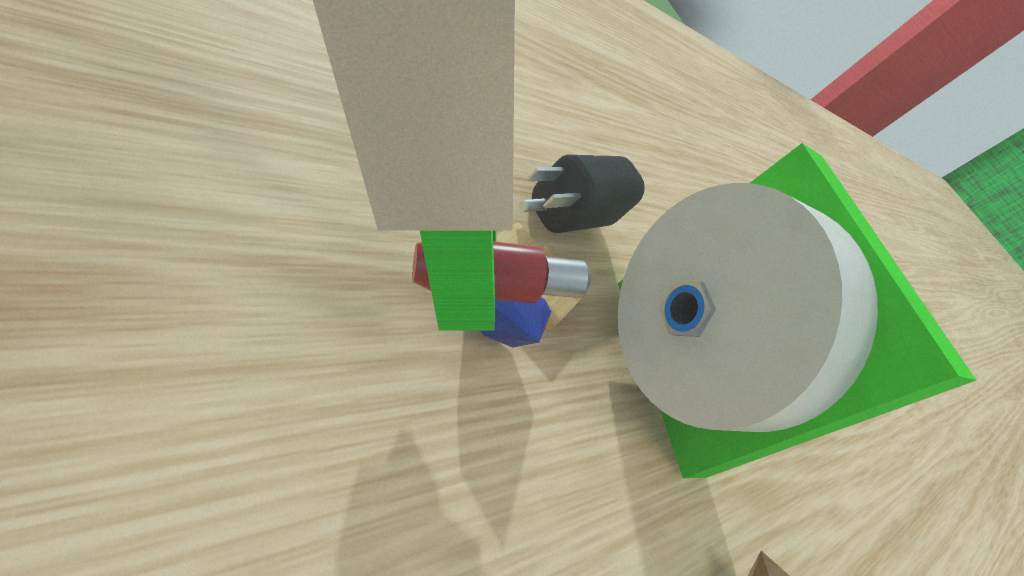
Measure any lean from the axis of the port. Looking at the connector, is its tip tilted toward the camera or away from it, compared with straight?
toward
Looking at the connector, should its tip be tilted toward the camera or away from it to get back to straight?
away
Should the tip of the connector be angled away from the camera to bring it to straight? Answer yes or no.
yes
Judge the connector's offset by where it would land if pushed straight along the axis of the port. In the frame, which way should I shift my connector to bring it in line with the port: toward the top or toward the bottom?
bottom
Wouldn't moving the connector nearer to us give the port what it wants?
No
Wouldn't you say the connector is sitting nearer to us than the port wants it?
Yes
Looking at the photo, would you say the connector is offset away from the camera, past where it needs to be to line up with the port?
No
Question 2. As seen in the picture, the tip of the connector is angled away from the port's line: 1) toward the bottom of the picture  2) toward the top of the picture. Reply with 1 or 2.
2
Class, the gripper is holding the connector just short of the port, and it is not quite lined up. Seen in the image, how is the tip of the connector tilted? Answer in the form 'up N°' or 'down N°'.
up 8°
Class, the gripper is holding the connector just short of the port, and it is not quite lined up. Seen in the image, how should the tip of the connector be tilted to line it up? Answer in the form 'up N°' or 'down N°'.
down 8°
